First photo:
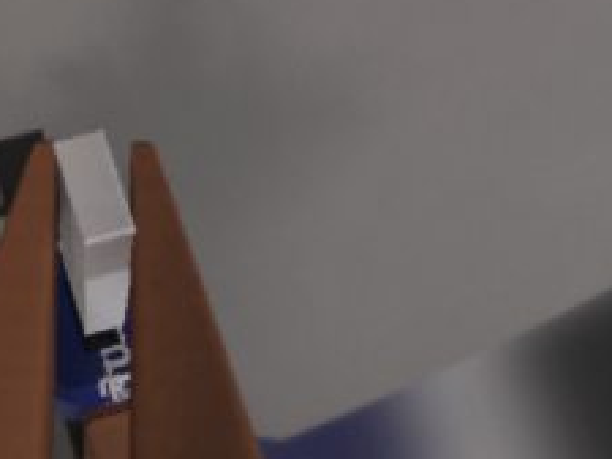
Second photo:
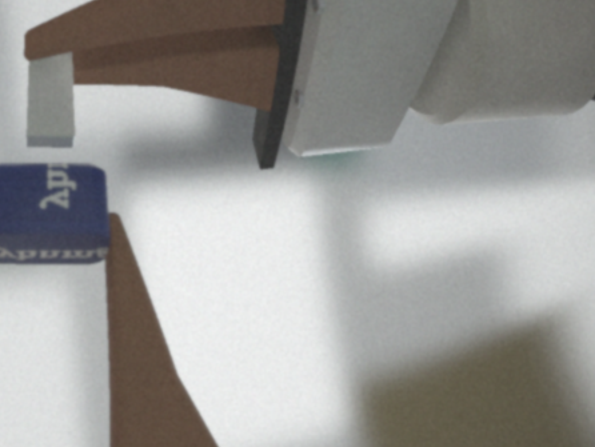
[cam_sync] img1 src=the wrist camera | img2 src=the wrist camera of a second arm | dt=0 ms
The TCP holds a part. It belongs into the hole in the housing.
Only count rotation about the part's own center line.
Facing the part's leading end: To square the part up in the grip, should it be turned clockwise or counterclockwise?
counterclockwise
